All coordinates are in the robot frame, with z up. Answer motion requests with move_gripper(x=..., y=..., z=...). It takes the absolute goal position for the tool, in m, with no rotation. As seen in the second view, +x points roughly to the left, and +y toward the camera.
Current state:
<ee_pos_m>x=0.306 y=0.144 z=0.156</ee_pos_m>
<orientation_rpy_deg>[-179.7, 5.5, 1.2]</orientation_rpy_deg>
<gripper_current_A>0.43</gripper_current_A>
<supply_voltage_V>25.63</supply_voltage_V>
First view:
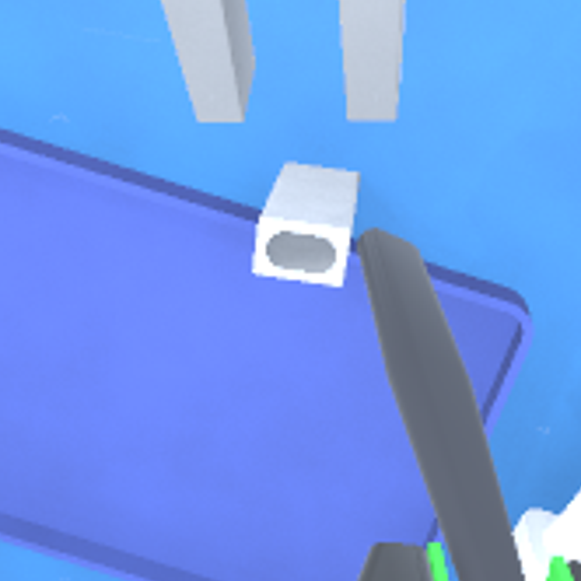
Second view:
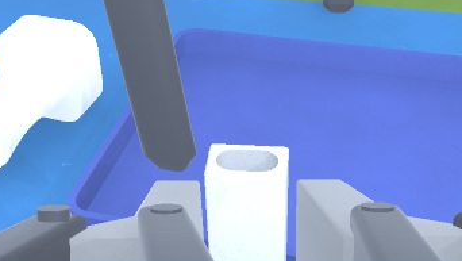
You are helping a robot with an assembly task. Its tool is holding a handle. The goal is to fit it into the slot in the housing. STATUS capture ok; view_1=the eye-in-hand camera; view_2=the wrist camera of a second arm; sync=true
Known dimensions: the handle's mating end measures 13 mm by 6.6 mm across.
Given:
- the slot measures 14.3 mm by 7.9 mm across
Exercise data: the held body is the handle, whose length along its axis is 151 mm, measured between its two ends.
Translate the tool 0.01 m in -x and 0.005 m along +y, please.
move_gripper(x=0.296, y=0.149, z=0.156)
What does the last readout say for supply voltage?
25.63 V
